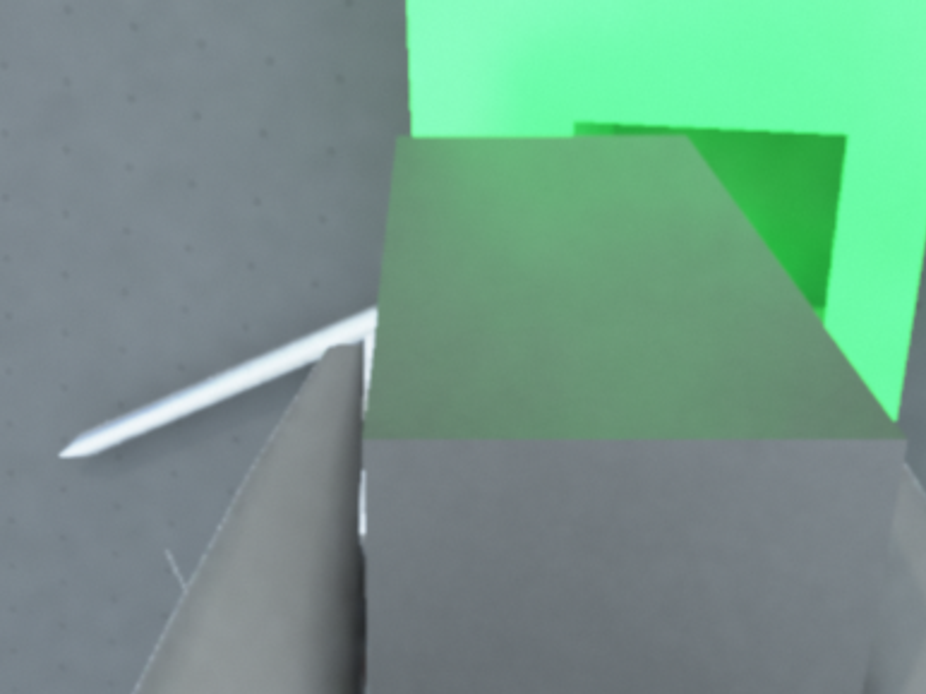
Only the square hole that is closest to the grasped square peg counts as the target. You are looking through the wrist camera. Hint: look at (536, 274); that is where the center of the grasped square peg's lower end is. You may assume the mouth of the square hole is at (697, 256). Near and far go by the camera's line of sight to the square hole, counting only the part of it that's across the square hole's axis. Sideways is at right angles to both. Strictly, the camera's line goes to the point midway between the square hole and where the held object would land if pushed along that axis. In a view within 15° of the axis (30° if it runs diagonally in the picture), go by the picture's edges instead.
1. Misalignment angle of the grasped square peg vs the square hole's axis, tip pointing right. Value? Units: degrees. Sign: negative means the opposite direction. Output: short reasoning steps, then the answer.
Tip at (536, 274)
50 mm back along its center line: (586, 516)
If it were straight, that would be at (375, 536)
The difference has a component of 182.3 px right
At about 14.86 px/mm, that's 182.3 / 14.86 = 12.3 mm
Its tail end leans asin(12.3 / 50) = 14° that way, so its tip points left
Answer: -14
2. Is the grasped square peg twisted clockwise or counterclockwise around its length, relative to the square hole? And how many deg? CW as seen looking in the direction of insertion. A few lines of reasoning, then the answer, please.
Across its tip, its midline runs from (398, 274) to (674, 274)
Matched to the square hole, that would run from (398, 277) to (674, 271)
So it's rolled about 1° clockwise
Answer: 1 degree clockwise
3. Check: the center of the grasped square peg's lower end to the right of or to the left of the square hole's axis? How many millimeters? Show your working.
Tip at (536, 274), square hole at (697, 256)
Gap along the axis ≈ 15.5 mm
Pushed straight in, it lands at (567, 223)
Its miss has a component of 131.5 px left
Scale that way ≈ 9.26 px/mm
Offset = 131.5 / 9.26 = 14.2 mm
Answer: 14.2 mm left
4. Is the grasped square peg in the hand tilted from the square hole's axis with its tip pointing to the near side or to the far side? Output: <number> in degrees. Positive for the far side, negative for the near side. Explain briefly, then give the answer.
Tip at (536, 274)
50 mm back along its center line: (586, 516)
If it were straight, that would be at (375, 536)
The difference has a component of 91.4 px to the near side
At about 12.17 px/mm, that's 91.4 / 12.17 = 7.5 mm
Its tail end leans asin(7.5 / 50) = 9° that way, so its tip points to the far side
Answer: 9
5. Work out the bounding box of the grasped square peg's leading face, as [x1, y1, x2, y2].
[396, 135, 686, 401]
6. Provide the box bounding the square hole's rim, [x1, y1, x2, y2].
[567, 120, 848, 386]
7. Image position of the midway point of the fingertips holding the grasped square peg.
(564, 385)
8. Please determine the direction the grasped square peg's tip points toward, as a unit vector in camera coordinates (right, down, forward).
[0.00, -0.46, 0.89]
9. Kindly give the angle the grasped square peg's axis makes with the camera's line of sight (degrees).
19
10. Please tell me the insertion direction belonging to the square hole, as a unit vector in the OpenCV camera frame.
[0.28, -0.49, 0.83]
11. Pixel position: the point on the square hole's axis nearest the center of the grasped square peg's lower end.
(678, 312)
